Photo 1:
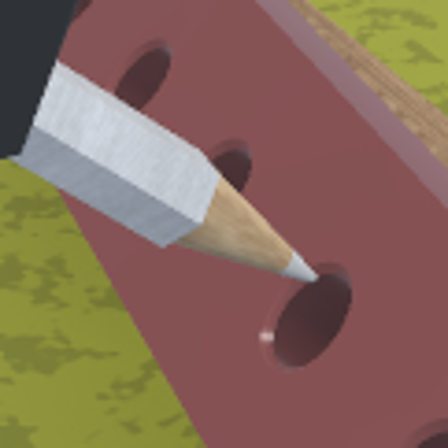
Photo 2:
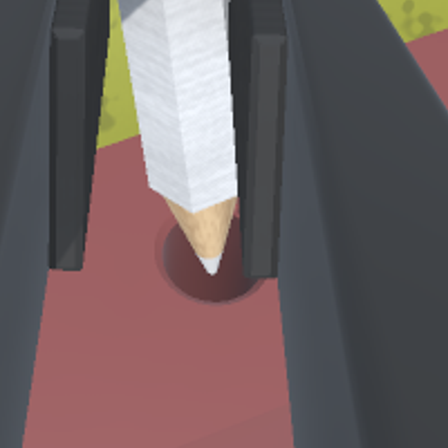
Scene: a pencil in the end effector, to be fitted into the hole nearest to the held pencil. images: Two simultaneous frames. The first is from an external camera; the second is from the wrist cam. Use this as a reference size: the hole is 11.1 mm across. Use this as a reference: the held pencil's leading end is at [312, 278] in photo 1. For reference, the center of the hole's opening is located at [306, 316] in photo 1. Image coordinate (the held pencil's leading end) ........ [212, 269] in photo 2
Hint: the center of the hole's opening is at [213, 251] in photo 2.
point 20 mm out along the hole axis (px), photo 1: [170, 219]
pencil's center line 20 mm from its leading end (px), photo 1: [173, 194]
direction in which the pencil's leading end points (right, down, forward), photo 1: [0.65, 0.47, 0.59]
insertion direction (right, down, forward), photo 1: [0.66, 0.55, 0.52]
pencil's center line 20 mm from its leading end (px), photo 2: [197, 160]
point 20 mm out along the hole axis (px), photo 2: [220, 146]
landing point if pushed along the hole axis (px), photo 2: [210, 289]
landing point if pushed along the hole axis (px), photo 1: [338, 297]

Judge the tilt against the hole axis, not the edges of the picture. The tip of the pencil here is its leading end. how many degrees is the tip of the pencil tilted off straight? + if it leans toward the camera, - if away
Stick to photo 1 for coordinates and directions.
-5°

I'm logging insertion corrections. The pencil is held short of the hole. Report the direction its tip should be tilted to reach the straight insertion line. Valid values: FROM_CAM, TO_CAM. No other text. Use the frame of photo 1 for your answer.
TO_CAM

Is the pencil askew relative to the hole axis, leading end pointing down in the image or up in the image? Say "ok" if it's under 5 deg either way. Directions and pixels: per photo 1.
ok

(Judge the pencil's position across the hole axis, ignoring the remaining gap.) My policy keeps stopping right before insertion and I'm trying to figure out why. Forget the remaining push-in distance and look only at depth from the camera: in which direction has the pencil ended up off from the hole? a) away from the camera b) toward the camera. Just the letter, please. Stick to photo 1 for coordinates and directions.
b

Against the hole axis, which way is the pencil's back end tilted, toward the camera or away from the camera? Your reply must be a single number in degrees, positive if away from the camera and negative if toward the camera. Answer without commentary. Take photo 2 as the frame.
0
